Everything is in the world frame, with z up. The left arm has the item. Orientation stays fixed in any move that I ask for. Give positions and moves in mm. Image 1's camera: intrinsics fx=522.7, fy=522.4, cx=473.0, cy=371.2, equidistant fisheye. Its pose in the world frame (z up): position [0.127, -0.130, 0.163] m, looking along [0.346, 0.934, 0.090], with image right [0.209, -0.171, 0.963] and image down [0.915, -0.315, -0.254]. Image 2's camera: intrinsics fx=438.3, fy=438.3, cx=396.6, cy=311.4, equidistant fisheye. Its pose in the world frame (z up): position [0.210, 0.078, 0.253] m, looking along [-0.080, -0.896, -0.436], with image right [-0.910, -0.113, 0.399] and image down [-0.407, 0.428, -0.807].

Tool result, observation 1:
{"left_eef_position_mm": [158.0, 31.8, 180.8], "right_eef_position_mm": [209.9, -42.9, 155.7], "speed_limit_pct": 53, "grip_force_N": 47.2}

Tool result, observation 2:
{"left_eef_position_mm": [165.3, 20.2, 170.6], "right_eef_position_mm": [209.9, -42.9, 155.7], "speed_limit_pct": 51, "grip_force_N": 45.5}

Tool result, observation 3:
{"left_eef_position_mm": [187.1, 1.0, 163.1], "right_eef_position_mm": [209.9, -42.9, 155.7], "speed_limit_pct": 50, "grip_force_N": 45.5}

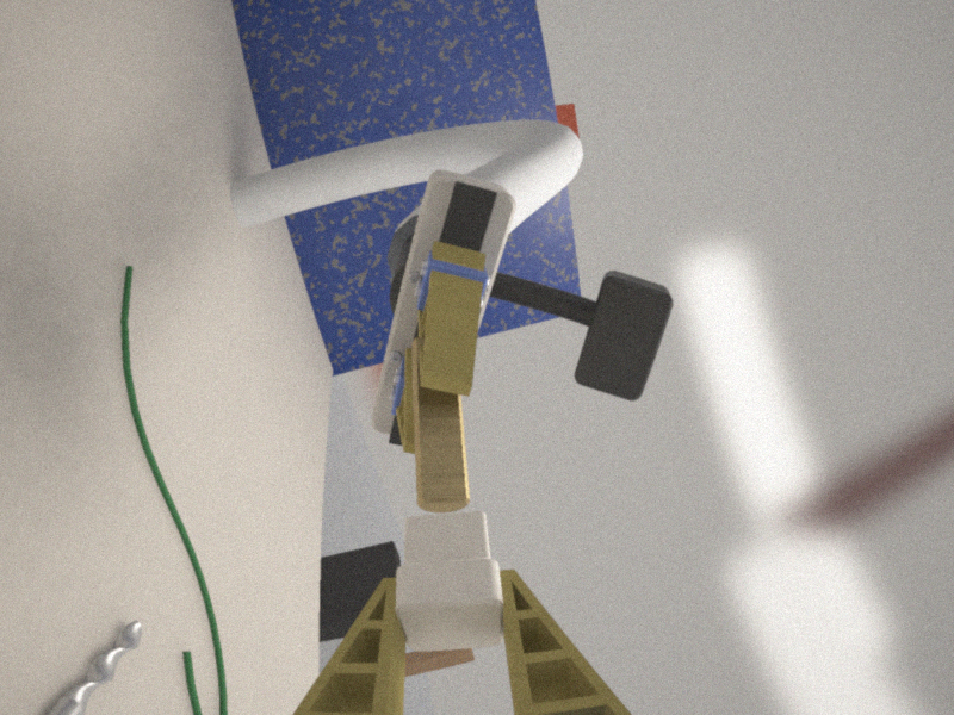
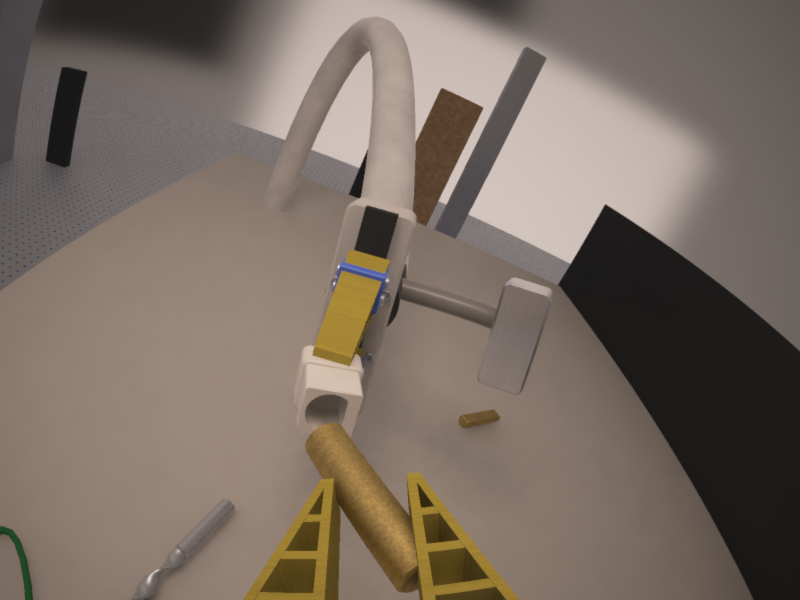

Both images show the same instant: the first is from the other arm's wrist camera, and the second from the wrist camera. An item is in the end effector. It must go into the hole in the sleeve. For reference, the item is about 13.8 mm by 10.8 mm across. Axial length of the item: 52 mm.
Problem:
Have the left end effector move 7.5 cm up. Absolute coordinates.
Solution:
[187.1, 1.0, 238.1]
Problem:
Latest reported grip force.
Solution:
45.5 N
